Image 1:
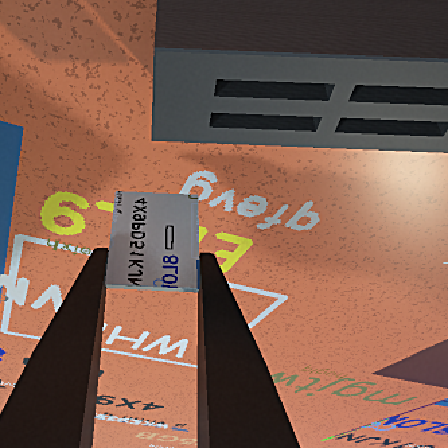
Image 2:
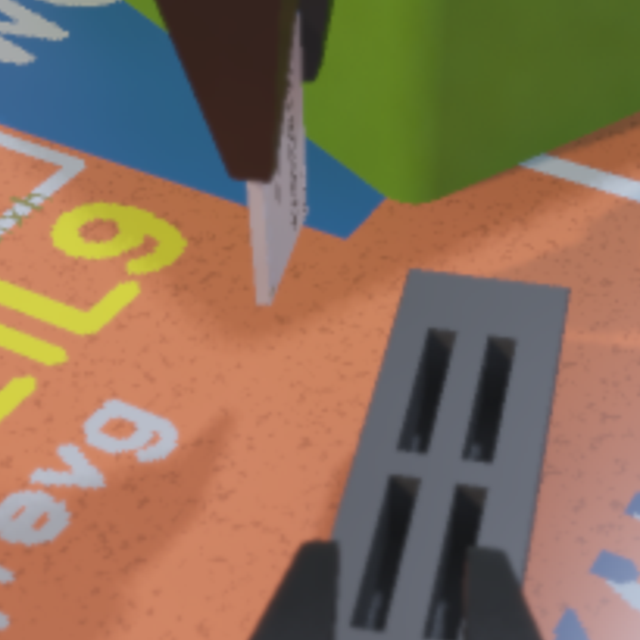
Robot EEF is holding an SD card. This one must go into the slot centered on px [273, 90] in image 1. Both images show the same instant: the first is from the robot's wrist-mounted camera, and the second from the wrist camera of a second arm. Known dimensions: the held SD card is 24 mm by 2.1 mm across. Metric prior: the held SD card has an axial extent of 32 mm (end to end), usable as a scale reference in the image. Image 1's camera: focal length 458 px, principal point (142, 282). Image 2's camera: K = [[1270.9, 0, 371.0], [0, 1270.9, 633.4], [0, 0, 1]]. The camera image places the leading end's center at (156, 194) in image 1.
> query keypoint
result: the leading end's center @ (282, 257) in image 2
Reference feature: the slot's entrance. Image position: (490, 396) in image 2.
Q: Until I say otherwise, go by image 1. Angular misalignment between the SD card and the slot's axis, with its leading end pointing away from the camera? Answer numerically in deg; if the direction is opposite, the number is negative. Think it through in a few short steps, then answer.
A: If it were straight, the SD card would be seen about 47° from end-on
It's seen about 47° from end-on
Its rear end leans 47 - 47 = 0°
=> 0

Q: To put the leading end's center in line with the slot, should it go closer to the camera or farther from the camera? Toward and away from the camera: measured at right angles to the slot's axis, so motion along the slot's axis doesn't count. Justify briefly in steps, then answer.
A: Image 1: leading end at (156, 194), slot at (273, 90)
Image 2: leading end at (282, 257), slot at (490, 396)
Let g be the gap along the axis, d the offset away from image 1's camera, and s the offset to the right in image 1
s ≈ -30.1 mm
In image 1 it looks 19.2 mm out along the axis: 0.6 g + 0.78 d + 0.18 s = 19.2
In image 2 it looks 18.0 mm out along the axis: 0.76 g - 0.05 d - 0.65 s = 18.0
Solving: g = 0.0 mm, d = 31.5 mm
=> closer

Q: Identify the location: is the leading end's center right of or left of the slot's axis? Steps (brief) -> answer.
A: Leading end at (156, 194), slot at (273, 90)
Gap along the axis ≈ 0.1 mm
Pushed straight in, it lands at (156, 194)
Its miss has a component of 118.1 px left
Scale that way ≈ 3.92 px/mm
Offset = 118.1 / 3.92 = 30.1 mm
=> left
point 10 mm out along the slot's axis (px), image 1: (277, 119)
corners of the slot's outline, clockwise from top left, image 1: (216, 79), (335, 83), (328, 100), (213, 96)
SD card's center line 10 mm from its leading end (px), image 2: (279, 199)
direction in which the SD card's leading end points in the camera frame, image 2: [-0.01, 0.62, 0.78]
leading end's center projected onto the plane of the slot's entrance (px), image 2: (282, 258)

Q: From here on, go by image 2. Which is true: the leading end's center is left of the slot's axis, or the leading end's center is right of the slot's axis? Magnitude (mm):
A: 30.3 mm left

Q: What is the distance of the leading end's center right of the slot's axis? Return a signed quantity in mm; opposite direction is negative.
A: -30.3
